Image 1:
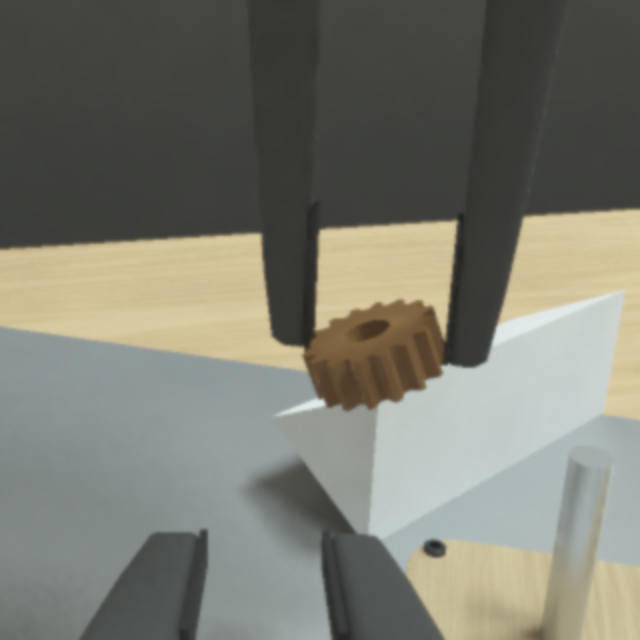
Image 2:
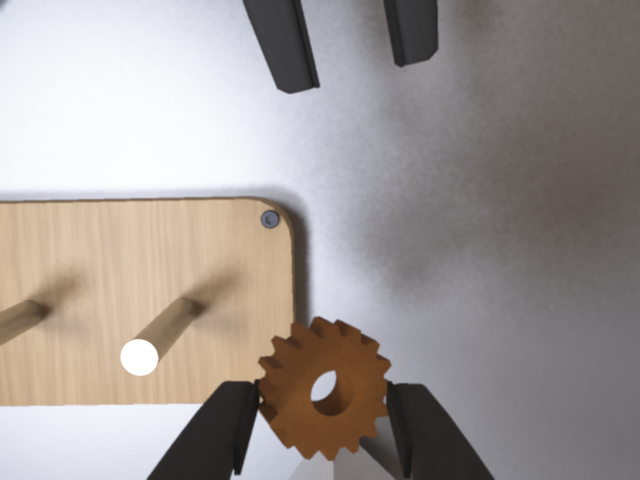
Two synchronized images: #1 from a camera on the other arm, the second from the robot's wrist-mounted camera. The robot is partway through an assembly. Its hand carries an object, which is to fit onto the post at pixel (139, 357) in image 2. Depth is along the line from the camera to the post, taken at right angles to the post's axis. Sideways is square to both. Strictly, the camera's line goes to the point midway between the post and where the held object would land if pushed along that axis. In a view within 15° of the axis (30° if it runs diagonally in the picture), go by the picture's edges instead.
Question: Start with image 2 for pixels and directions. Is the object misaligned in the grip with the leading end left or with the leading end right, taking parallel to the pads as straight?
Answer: Left
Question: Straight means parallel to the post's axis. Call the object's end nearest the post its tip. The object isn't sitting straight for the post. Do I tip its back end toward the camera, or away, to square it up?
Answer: Away
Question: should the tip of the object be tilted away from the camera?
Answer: no
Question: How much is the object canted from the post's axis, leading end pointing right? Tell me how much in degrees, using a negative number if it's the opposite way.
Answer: -16.7
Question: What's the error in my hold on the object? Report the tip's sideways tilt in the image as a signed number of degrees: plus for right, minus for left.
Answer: -16.7°
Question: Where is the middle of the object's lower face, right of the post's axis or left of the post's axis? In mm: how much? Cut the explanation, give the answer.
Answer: Right, 33.7 mm
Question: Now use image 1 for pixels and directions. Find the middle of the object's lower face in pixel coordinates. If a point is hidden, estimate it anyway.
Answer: (382, 374)
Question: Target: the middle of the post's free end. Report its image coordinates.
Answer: (592, 456)
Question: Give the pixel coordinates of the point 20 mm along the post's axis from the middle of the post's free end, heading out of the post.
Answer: (610, 351)
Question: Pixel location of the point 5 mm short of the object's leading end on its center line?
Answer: (373, 350)
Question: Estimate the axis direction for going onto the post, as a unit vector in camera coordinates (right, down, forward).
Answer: [-0.02, 0.93, 0.38]
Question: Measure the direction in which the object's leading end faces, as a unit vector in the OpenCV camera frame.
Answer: [0.34, 0.88, 0.33]
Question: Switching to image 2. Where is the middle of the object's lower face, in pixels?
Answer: (316, 379)
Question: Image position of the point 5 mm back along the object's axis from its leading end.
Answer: (325, 387)
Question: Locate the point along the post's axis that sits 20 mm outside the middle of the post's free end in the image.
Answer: (104, 394)
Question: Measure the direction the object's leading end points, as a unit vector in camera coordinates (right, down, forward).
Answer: [-0.34, -0.06, 0.94]
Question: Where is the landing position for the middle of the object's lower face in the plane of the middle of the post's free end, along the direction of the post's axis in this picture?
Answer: (316, 361)
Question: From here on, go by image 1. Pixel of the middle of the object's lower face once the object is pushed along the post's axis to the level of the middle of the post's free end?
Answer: (378, 426)
